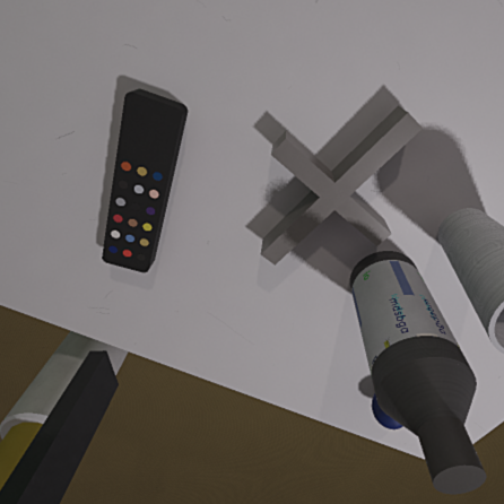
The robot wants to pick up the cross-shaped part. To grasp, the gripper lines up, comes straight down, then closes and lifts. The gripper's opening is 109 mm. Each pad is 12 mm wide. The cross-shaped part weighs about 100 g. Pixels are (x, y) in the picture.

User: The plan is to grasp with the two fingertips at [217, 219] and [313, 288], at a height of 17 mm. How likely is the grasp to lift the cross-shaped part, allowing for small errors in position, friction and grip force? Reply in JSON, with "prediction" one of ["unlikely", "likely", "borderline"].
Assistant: {"prediction": "likely"}
